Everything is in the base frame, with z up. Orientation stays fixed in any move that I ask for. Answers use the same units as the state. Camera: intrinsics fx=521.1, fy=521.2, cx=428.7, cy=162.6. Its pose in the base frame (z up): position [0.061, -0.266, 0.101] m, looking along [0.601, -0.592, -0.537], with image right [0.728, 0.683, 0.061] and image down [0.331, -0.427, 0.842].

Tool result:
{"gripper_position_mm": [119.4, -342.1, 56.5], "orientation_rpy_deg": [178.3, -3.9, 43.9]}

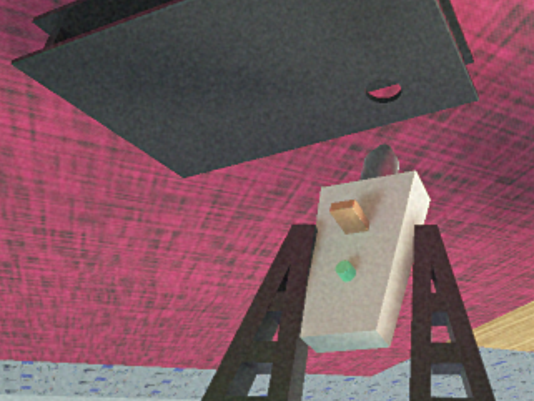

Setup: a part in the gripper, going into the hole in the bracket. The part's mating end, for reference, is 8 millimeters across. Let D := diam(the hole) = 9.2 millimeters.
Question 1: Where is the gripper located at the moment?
[119.4, -342.1, 56.5]
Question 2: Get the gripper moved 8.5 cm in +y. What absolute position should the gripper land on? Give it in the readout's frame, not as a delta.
[119.4, -257.1, 56.5]
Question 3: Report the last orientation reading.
[178.3, -3.9, 43.9]
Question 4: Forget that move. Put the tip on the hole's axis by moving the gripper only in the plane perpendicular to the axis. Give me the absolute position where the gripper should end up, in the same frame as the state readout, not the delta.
[119.2, -342.0, 56.5]
